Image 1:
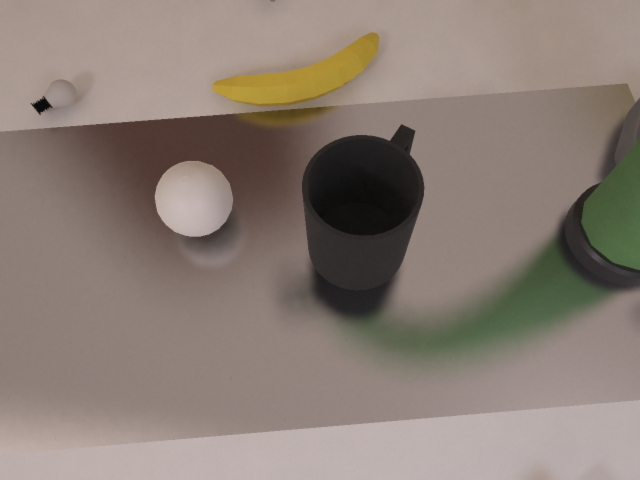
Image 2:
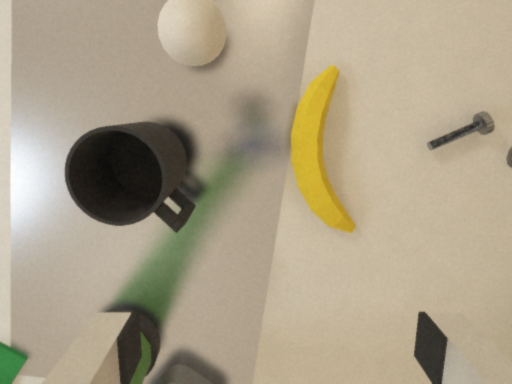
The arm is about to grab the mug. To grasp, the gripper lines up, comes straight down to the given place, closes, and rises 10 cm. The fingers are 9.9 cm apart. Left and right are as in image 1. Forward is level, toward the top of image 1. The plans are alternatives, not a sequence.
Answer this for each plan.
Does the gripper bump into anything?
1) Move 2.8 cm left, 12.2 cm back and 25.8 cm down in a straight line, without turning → Yes
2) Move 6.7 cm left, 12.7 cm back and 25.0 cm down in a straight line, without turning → Yes
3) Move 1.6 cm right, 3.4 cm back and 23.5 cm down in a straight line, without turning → Yes
